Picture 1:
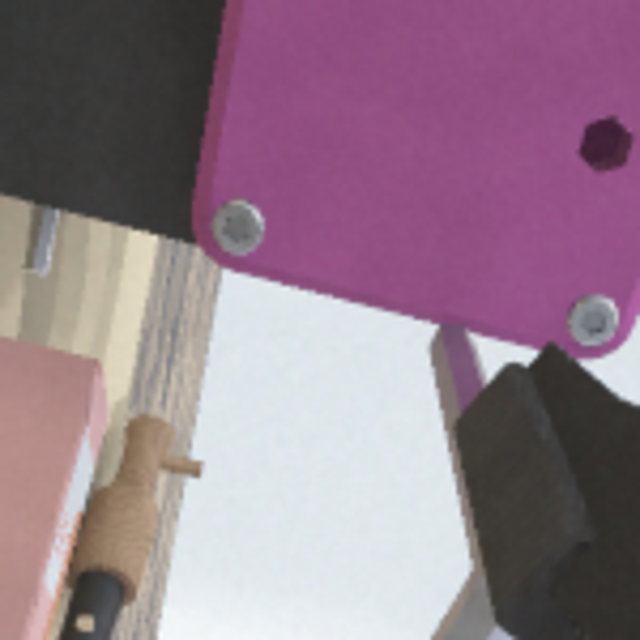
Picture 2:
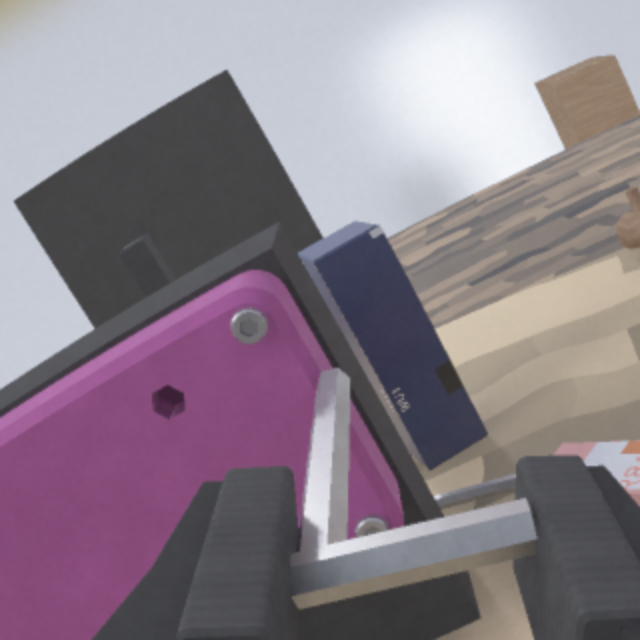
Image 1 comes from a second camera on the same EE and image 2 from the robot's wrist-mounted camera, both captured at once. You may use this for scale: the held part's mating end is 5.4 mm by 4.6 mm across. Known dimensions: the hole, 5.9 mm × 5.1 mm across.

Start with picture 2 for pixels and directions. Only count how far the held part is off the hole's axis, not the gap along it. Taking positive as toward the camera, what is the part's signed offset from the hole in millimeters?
+8.8 mm

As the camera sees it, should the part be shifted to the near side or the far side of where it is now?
the far side

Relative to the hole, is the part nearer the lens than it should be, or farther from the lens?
Nearer

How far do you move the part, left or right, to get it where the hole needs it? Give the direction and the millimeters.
24.4 mm left

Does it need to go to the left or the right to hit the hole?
left

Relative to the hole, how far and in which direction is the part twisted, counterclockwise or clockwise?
It's twisted 13° clockwise.

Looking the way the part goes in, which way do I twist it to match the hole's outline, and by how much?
Counterclockwise, 13°

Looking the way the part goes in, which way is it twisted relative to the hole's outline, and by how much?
Clockwise, 13°

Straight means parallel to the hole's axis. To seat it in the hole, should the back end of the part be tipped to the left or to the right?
right

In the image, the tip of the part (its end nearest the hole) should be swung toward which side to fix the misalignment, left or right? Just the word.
left
